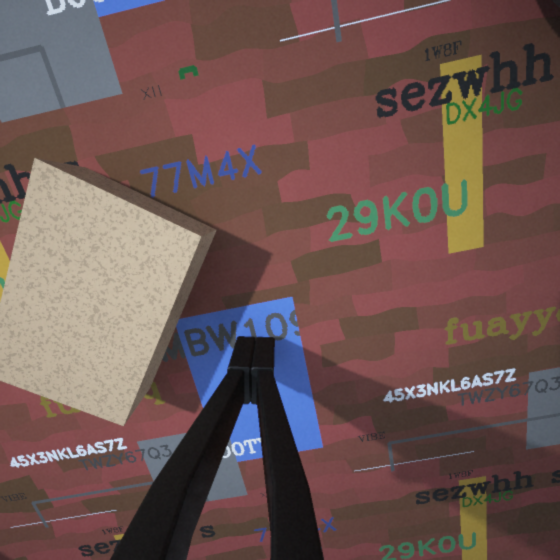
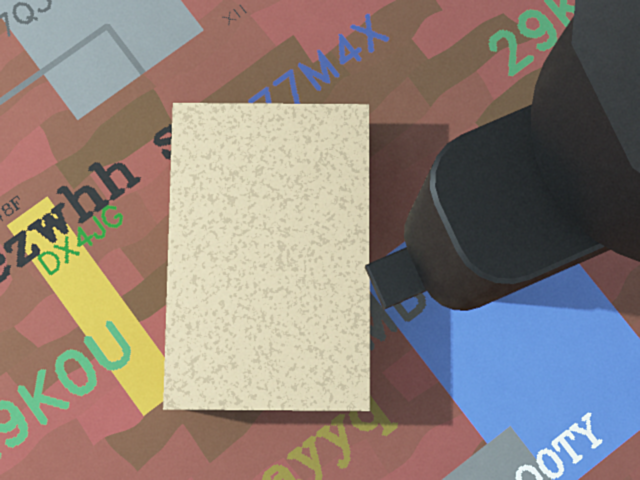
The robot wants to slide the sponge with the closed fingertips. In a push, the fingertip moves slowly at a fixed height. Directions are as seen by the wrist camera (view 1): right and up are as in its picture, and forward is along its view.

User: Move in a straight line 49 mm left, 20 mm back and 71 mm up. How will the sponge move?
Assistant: It slides, and turns counterclockwise by about 35° (seen from above).
